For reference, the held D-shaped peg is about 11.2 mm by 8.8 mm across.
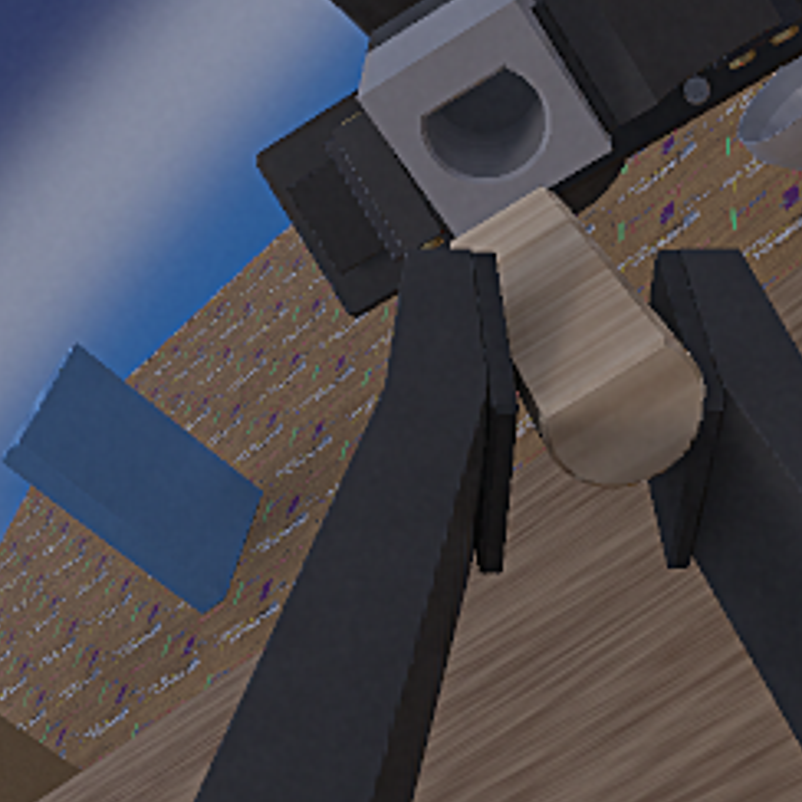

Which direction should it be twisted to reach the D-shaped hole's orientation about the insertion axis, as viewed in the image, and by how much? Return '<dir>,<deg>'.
counterclockwise,4

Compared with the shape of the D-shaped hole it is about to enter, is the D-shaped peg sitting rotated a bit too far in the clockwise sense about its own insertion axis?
Yes

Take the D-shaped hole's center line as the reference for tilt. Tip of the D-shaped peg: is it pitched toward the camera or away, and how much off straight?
Away, 5°

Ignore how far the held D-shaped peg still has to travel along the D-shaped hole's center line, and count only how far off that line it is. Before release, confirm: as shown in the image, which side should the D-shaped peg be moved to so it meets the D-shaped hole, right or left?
Left

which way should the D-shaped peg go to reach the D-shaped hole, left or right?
left

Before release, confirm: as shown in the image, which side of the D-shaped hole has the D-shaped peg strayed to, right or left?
Right

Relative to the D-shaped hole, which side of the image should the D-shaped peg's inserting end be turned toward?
Right
